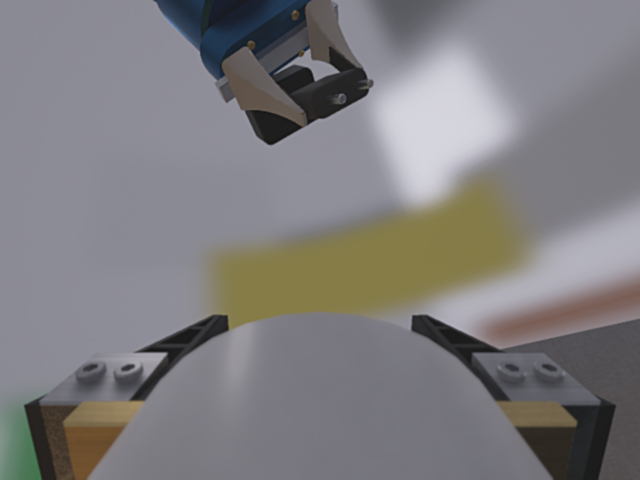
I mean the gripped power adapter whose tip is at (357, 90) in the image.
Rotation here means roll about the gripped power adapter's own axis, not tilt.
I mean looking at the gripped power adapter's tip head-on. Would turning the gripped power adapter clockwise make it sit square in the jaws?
No
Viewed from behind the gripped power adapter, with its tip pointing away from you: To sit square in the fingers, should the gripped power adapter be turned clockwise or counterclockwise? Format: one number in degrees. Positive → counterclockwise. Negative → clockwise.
-8
